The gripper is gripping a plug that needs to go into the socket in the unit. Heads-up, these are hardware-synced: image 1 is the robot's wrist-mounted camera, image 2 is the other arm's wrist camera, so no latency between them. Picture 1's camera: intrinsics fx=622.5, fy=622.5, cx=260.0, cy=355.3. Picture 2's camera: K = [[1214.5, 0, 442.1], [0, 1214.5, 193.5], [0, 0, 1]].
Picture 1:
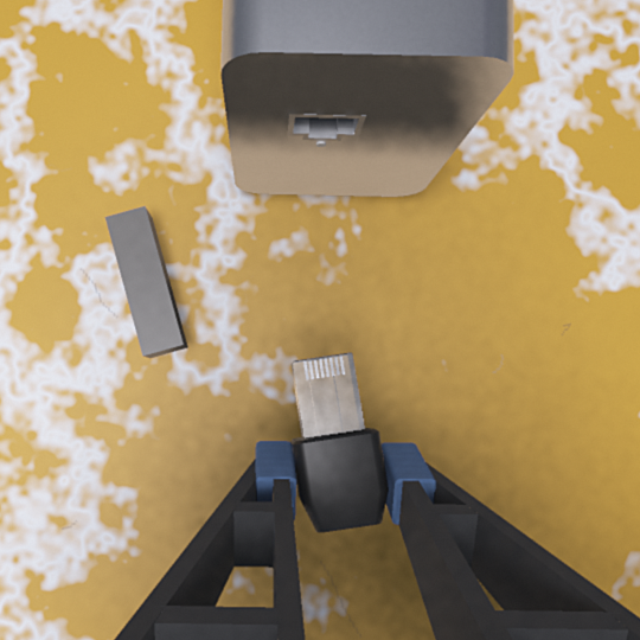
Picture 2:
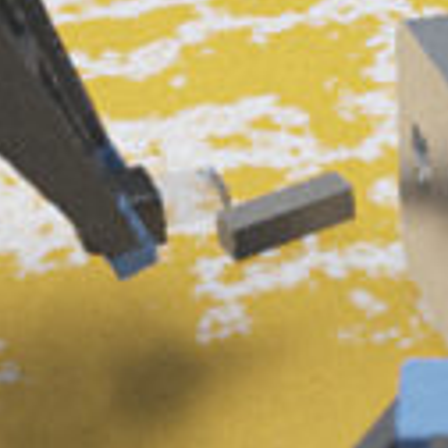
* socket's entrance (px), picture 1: (325, 125)
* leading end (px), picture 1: (320, 357)
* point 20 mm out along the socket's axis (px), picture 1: (323, 225)
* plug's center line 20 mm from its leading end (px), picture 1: (336, 459)
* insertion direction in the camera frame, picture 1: [0.02, -1.00, 0.06]
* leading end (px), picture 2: (222, 187)
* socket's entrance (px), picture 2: (420, 147)
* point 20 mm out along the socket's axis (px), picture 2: (335, 161)
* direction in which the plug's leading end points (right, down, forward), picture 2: [0.89, -0.23, 0.40]
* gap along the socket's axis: 46.0 mm
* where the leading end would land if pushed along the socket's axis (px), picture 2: (420, 154)
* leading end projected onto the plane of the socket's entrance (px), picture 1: (324, 129)

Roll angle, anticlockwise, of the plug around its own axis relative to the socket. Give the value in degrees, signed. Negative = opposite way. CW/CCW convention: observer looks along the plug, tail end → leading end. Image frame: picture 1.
0

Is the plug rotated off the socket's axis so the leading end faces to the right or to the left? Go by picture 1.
left

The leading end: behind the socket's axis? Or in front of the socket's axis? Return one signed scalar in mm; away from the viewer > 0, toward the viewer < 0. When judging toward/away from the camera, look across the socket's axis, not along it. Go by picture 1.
1.8

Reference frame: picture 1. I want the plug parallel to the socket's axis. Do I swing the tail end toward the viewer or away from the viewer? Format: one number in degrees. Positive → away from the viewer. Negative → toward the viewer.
1

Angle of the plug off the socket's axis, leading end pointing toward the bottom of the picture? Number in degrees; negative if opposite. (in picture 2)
-4

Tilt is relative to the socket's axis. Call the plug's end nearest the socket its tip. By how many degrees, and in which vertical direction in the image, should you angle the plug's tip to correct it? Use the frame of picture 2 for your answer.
4° down
